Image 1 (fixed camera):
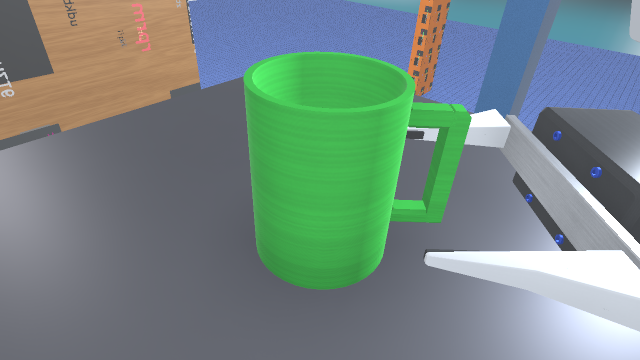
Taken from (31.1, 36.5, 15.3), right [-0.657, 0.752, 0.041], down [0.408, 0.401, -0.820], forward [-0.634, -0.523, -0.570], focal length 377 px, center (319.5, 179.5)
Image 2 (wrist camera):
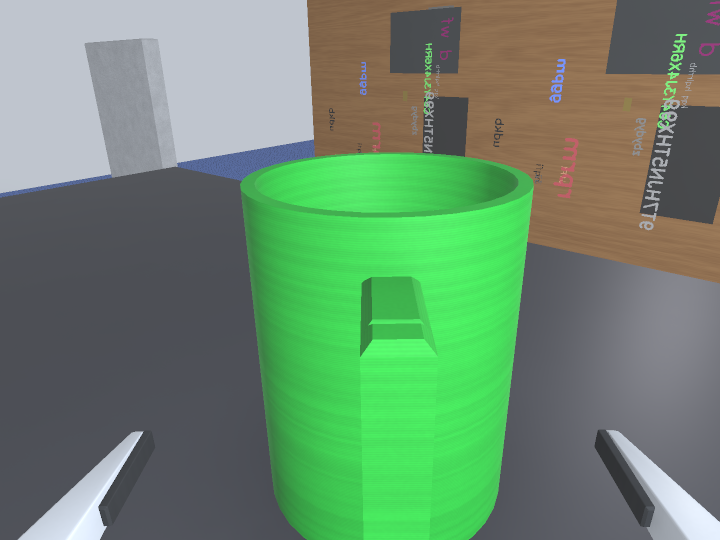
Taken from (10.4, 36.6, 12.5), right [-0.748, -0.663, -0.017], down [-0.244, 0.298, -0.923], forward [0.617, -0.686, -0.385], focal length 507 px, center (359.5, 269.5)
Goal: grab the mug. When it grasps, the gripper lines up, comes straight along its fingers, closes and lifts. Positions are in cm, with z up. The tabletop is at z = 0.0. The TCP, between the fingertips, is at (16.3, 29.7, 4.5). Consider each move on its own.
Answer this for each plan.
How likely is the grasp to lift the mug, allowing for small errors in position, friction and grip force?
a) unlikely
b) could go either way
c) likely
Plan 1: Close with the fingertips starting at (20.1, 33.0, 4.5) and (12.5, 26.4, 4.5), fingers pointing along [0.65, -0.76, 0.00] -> c
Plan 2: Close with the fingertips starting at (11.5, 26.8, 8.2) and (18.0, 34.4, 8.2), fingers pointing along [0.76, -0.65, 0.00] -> b
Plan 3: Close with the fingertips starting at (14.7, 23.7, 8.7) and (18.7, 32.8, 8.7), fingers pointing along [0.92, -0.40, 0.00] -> a
